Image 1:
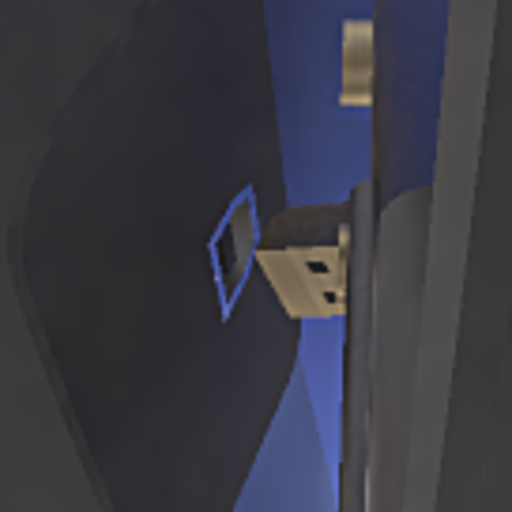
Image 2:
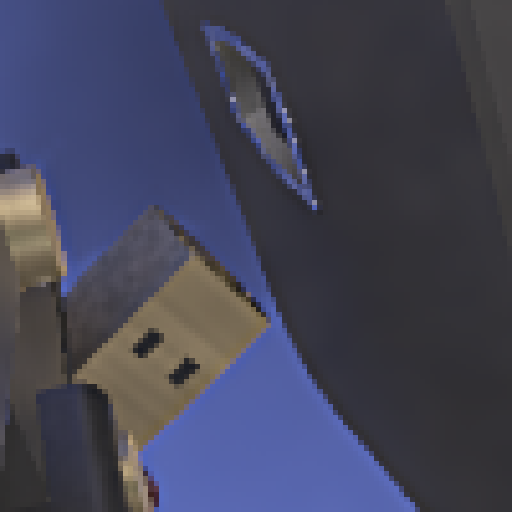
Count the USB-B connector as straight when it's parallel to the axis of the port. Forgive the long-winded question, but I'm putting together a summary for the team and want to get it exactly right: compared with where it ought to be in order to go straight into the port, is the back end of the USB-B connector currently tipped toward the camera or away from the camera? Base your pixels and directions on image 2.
Away
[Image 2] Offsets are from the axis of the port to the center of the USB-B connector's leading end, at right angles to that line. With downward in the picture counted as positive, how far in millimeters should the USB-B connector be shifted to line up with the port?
-6 mm
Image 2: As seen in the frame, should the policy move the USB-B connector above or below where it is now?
Above
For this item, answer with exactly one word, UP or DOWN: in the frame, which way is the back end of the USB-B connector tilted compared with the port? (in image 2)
DOWN
